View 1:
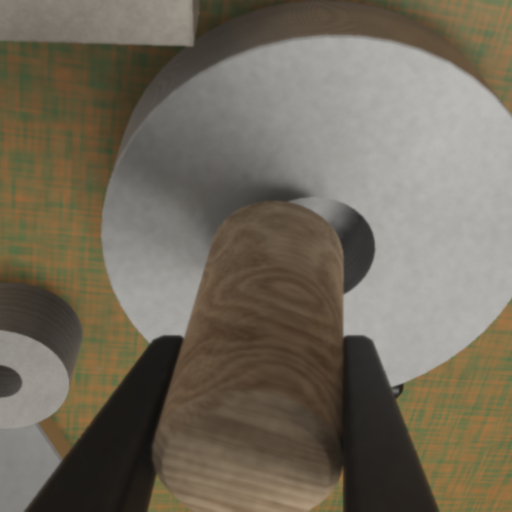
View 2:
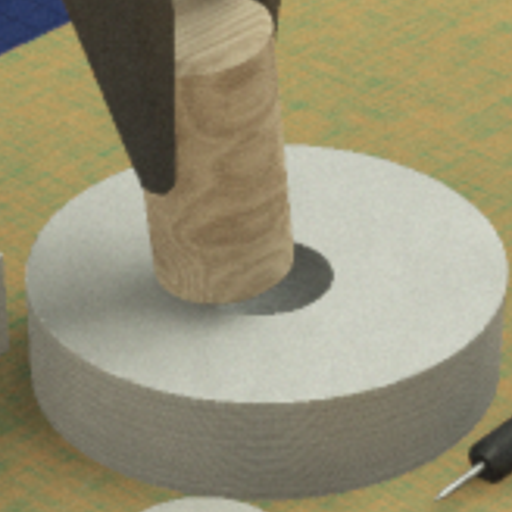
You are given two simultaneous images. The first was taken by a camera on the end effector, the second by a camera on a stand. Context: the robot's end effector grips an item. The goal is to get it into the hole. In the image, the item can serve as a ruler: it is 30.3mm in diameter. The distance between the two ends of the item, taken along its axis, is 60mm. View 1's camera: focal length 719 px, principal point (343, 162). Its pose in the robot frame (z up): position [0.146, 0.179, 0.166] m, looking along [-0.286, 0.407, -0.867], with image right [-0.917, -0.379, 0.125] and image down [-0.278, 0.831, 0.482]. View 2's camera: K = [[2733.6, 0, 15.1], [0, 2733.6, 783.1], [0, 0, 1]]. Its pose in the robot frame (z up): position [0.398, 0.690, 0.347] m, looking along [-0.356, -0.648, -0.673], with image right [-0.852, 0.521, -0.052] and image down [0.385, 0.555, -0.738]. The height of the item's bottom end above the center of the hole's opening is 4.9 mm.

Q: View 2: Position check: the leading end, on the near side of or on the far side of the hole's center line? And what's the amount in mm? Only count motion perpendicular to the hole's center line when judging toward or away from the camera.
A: near side, 4.3 mm
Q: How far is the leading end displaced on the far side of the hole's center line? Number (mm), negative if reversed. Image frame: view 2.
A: -4.3
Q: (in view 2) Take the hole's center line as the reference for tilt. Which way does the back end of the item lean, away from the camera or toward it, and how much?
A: Toward the camera, 5 degrees.
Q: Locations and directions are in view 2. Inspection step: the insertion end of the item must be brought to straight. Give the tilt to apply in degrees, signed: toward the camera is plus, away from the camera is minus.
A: 5°
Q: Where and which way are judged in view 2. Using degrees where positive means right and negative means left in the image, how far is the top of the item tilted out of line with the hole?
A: -5°
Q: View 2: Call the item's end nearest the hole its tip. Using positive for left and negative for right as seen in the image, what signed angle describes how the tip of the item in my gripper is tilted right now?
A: -5°
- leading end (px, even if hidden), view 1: (277, 253)
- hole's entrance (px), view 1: (310, 253)
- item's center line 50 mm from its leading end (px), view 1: (253, 422)
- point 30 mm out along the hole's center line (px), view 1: (322, 340)
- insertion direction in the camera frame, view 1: [-0.12, -0.48, 0.87]
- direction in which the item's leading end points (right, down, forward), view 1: [0.00, -0.46, 0.89]
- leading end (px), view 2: (224, 267)
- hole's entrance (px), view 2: (261, 275)
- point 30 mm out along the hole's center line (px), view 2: (262, 152)
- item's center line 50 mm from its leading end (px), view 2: (201, 67)
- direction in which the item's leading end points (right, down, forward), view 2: [0.15, 0.67, 0.72]
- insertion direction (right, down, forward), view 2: [0.05, 0.74, 0.67]
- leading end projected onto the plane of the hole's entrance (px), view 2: (224, 286)
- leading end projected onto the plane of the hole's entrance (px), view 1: (276, 240)
